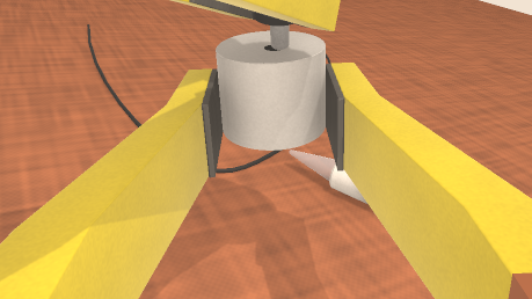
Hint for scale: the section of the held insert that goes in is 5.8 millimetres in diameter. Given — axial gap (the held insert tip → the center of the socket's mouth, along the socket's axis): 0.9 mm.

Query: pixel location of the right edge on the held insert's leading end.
[289, 44]

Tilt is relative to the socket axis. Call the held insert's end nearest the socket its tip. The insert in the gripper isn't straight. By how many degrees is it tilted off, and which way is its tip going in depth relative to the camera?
16°, tip away from the camera

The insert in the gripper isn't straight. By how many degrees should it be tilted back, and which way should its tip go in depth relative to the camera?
16°, tip toward the camera

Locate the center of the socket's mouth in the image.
[274, 47]

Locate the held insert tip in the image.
[279, 44]

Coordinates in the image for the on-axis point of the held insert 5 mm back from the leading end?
[279, 31]

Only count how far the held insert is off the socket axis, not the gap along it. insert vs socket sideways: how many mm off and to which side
1.8 mm, right

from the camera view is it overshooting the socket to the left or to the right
to the right

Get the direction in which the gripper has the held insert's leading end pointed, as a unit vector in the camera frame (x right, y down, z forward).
[0.02, 0.80, 0.60]

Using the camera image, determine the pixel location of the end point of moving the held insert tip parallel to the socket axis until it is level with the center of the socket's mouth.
[280, 47]

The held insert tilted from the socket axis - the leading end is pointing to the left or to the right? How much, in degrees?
1 deg left

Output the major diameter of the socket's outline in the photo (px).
21

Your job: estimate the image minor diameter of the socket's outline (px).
6

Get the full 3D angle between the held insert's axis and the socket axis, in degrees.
16

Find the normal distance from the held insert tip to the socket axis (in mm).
1.8
